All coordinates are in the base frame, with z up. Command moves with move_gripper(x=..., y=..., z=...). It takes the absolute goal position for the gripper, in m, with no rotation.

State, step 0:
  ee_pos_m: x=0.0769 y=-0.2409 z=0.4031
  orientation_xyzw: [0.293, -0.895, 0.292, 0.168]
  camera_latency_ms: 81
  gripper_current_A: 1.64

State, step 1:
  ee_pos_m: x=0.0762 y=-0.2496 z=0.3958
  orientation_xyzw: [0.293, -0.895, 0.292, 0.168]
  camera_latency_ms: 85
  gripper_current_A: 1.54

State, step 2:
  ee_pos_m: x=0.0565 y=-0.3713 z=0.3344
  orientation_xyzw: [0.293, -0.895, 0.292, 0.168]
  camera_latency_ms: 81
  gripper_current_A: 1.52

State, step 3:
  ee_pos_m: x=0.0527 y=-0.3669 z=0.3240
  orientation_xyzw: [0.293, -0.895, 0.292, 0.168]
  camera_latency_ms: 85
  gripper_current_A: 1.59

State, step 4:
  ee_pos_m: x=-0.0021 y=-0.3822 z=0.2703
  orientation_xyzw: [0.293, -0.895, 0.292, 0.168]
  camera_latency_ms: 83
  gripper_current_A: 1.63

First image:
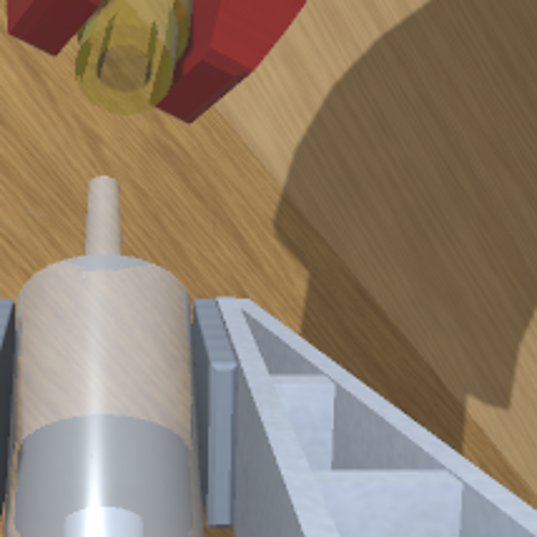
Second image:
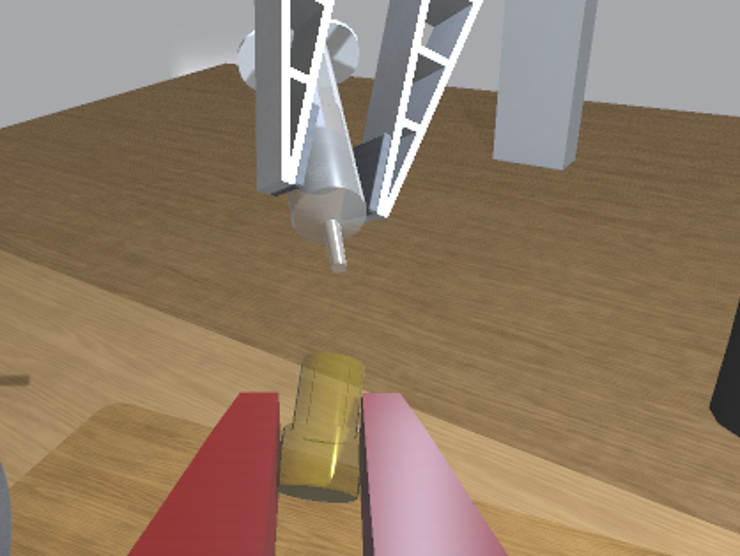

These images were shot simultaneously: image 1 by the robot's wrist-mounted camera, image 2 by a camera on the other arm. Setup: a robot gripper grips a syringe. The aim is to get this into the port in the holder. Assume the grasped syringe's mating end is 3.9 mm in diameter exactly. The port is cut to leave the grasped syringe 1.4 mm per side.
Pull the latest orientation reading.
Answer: [0.293, -0.895, 0.292, 0.168]

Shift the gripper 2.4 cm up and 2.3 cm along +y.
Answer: move_gripper(x=-0.0021, y=-0.3592, z=0.2943)
